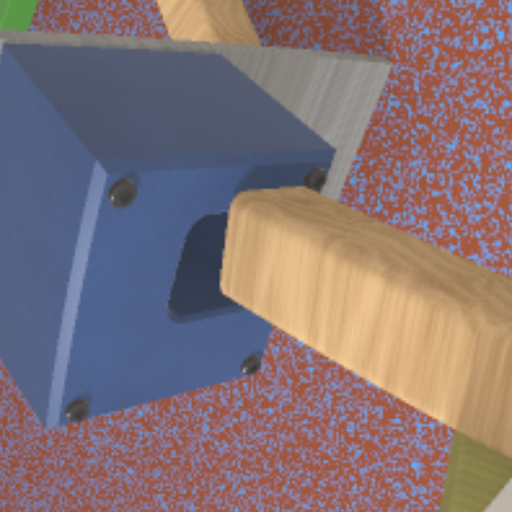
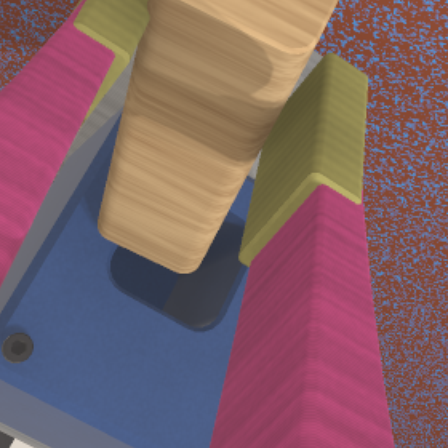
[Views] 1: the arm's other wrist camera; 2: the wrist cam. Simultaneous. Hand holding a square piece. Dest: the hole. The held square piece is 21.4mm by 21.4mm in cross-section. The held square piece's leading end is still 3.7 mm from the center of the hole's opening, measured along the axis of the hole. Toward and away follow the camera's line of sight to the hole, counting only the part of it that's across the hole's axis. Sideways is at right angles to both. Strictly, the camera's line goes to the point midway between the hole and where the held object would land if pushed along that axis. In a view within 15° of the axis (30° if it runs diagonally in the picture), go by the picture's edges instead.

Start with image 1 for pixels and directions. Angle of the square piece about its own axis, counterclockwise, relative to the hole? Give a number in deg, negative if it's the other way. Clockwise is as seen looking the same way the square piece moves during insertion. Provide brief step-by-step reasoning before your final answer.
Across its tip, its midline runs from [258, 287] to [272, 190]
Matched to the hole, that would run from [258, 287] to [272, 190]
So it's rolled about 0°
Final answer: 0
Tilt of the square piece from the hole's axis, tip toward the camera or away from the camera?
Away
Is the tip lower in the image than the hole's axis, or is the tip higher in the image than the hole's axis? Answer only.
Higher
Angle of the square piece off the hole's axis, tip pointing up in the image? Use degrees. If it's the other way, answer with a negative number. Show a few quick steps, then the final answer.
Tip at [264, 239]
50 mm back along its center line: [457, 338]
If it were straight, that would be at [437, 398]
The difference has a component of 55.2 px up in the image
At about 5.83 px/mm, that's 55.2 / 5.83 = 9.5 mm
Its back end leans asin(9.5 / 50) = 11° that way, so its tip points down in the image
Final answer: -11
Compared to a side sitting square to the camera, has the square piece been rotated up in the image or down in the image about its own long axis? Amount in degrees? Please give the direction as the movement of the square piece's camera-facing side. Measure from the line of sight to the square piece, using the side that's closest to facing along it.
26° down
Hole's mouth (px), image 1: [227, 264]
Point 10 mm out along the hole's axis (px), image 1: [256, 293]
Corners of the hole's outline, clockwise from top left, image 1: [194, 218], [289, 208], [256, 304], [166, 322]
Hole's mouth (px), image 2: [185, 250]
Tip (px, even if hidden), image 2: [167, 208]
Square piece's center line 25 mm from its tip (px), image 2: [184, 162]
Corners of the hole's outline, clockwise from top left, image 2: [162, 168], [261, 227], [210, 335], [102, 275]
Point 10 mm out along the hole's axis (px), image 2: [203, 241]
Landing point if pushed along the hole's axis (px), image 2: [160, 212]
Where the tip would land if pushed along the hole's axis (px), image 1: [254, 229]
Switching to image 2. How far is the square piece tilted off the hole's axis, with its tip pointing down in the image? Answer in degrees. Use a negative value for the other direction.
+12
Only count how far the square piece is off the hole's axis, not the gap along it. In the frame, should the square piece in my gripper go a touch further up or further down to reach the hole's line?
down
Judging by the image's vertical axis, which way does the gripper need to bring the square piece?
Down
